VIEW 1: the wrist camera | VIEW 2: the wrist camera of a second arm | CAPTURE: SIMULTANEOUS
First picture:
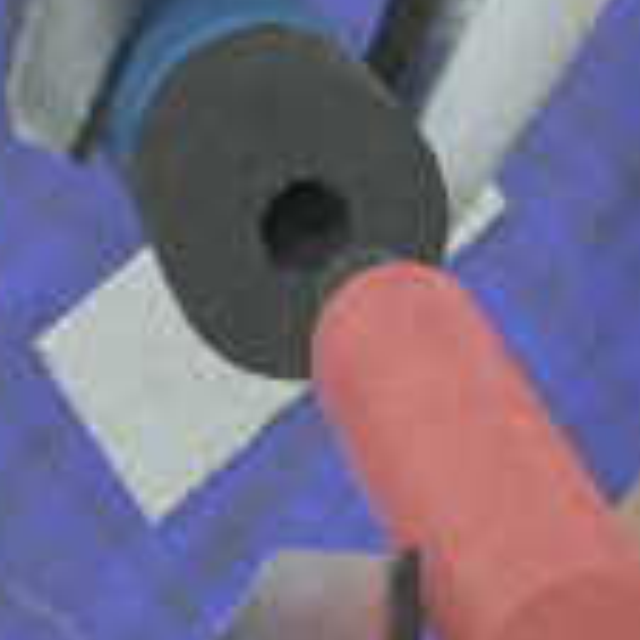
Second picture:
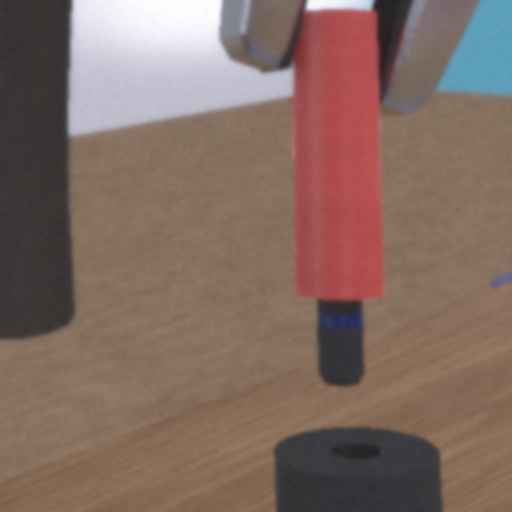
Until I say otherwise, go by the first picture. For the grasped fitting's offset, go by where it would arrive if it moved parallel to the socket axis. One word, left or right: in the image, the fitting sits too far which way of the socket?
right
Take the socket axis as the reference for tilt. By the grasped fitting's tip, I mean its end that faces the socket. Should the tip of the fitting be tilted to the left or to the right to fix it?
The tip should be tilted to the left.
